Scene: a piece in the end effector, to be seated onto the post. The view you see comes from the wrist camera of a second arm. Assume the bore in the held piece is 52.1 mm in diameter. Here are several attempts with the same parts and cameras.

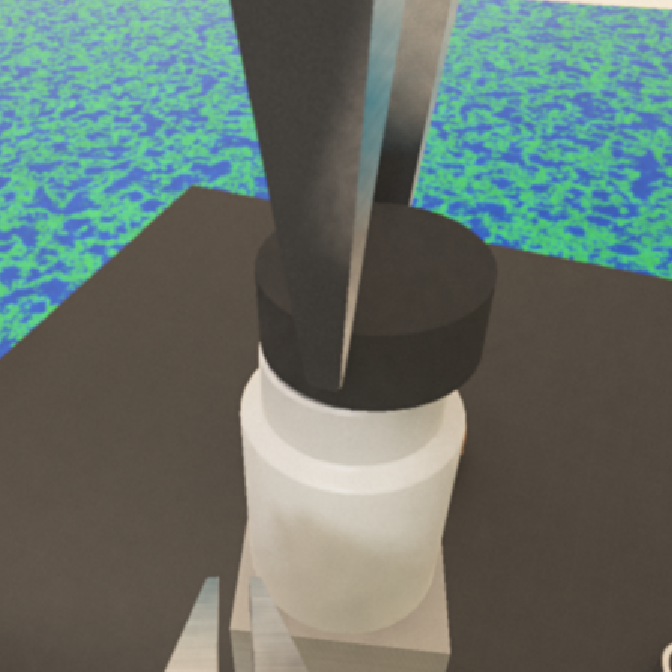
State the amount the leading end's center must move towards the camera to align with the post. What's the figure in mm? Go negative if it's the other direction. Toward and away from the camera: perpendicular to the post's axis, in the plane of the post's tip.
-1
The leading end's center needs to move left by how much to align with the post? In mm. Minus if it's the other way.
3
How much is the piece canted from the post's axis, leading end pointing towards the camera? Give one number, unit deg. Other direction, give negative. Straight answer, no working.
0

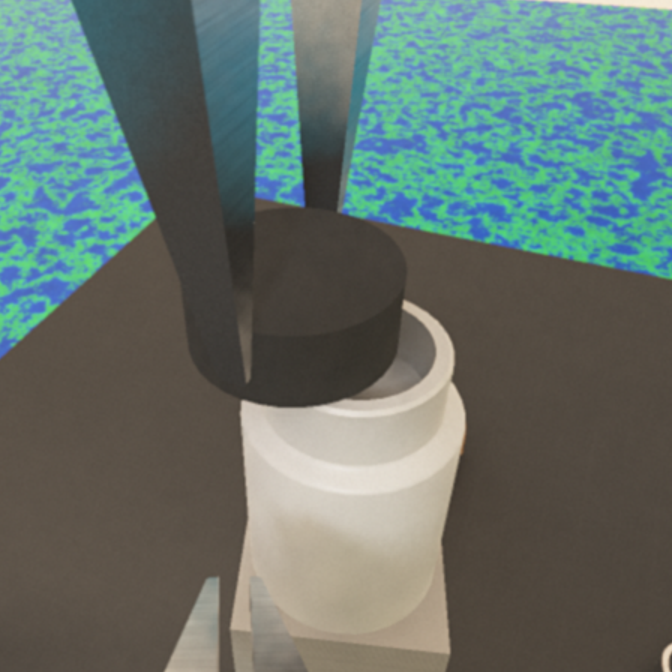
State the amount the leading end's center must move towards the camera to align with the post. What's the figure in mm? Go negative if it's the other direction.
3
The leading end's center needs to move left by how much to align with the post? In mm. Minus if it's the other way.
-16
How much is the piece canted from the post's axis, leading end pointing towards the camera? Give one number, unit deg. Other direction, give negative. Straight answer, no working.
0

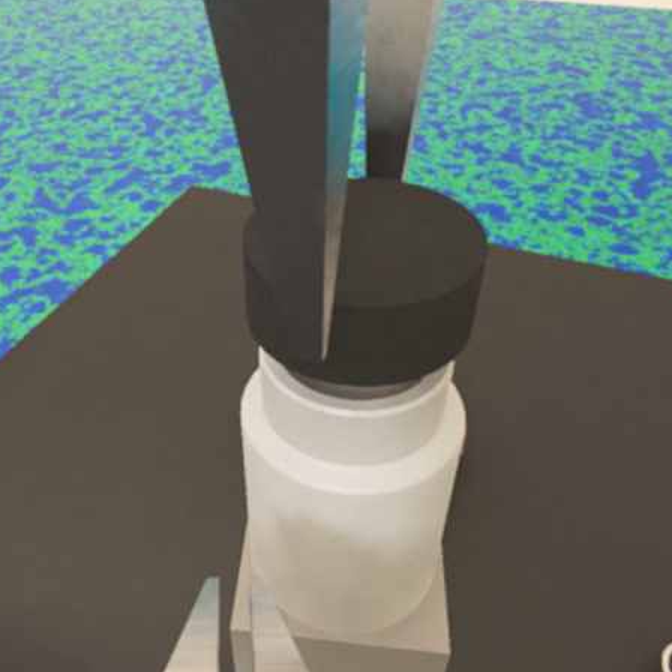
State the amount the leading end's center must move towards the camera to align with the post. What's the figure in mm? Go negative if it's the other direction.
0
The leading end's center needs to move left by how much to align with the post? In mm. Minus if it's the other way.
0
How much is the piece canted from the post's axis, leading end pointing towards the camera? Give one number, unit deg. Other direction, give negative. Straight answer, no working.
0

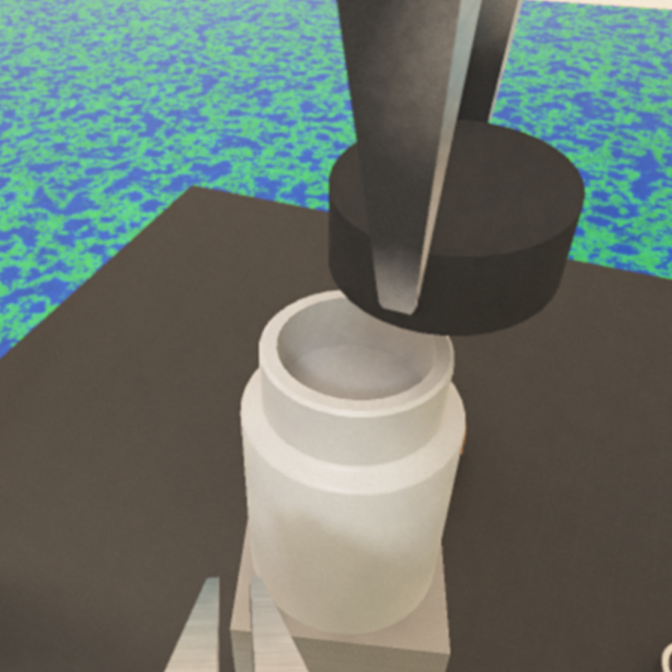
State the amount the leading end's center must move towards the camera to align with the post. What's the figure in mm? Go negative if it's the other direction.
11
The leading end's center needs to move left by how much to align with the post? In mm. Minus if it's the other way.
19
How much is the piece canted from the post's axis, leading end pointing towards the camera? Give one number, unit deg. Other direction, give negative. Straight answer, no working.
-5

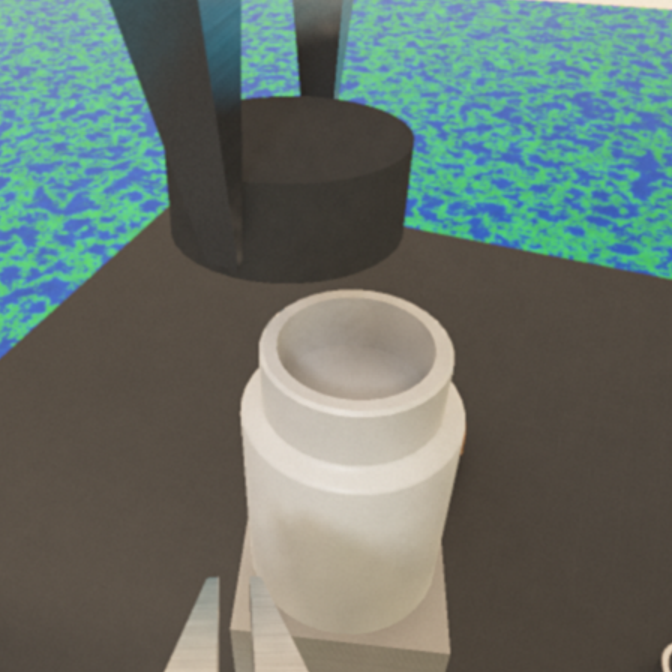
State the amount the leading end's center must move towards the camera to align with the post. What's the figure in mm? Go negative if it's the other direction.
6
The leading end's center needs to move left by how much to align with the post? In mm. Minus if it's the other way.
-18
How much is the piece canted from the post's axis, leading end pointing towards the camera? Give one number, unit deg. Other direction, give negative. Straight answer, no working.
4

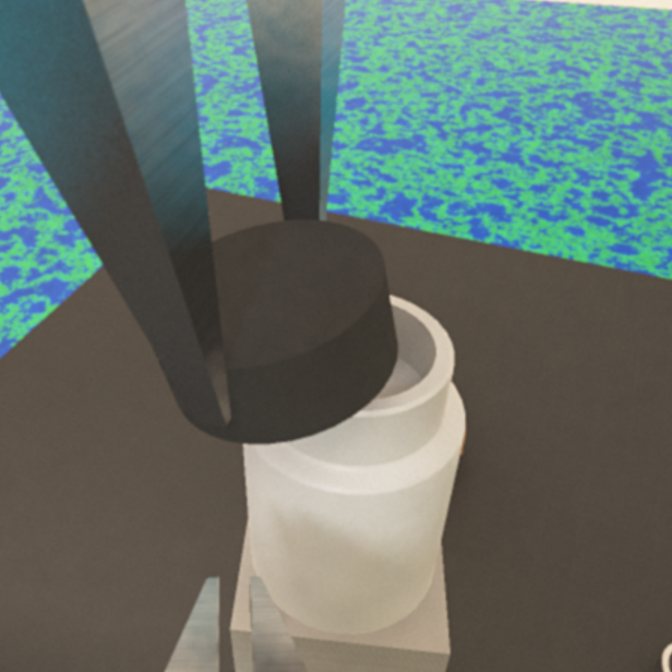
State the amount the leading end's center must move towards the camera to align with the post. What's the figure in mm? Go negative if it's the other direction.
-13
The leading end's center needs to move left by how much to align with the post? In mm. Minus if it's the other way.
-18
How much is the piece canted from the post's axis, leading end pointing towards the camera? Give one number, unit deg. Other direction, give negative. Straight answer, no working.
1

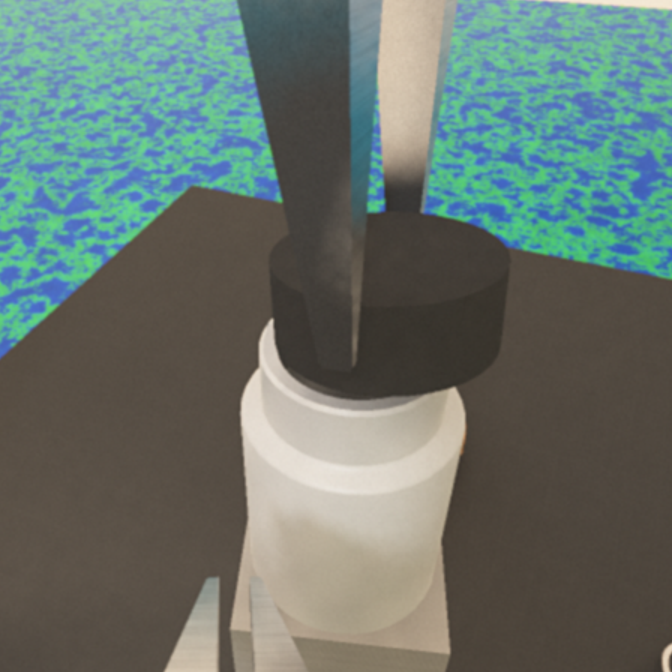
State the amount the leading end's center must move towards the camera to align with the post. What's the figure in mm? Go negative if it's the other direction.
-2
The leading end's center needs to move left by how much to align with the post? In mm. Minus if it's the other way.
7
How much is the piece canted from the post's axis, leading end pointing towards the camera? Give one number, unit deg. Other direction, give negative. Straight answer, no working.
10

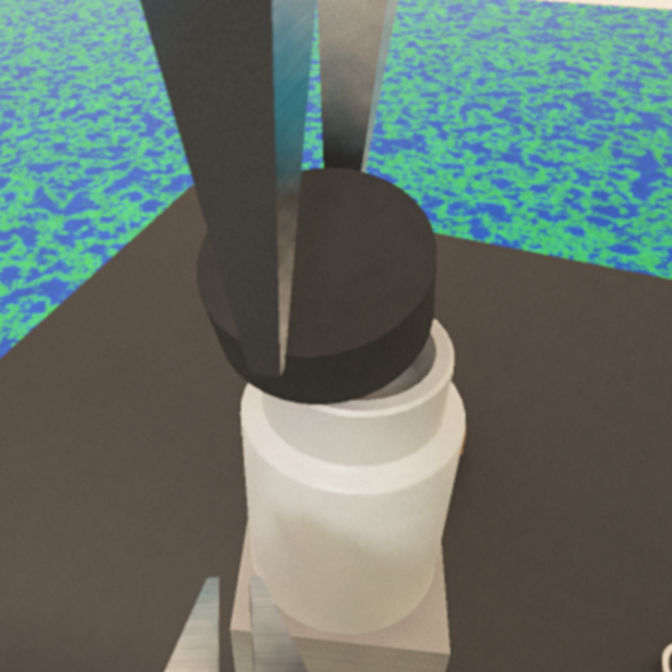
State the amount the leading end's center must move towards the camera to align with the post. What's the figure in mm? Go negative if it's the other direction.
3
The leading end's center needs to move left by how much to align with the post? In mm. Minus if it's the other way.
-9
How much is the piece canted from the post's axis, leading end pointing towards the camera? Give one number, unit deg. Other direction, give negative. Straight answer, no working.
-18
